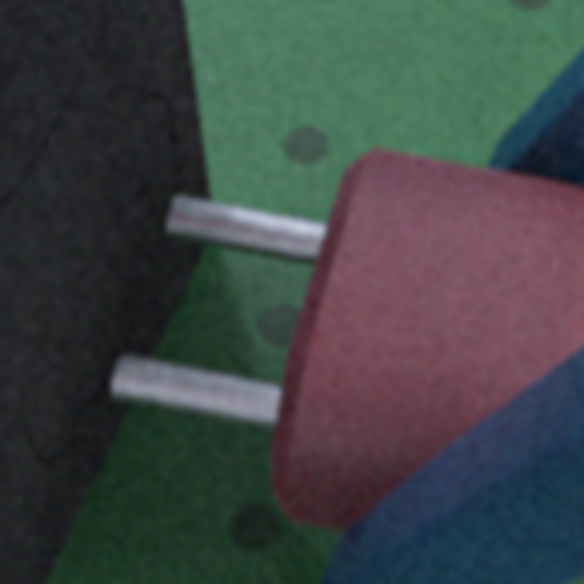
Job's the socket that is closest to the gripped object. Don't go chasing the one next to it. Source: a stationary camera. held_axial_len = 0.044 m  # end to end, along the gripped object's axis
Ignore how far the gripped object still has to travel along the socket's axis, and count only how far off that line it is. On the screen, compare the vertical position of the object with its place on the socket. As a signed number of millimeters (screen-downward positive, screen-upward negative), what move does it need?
-0.7 mm
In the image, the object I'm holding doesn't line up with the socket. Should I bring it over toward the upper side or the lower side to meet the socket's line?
upper
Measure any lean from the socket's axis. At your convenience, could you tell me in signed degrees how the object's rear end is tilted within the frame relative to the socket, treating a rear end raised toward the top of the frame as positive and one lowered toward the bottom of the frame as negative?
+4.3°
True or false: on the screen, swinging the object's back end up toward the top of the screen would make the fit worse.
True
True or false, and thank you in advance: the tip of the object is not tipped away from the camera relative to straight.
True
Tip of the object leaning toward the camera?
Yes
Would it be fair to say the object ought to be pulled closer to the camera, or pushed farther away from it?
pulled
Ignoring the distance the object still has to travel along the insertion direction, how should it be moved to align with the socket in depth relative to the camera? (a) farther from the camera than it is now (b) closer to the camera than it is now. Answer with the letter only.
b
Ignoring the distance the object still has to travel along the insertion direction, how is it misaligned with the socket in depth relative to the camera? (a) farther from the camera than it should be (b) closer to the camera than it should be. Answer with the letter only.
a
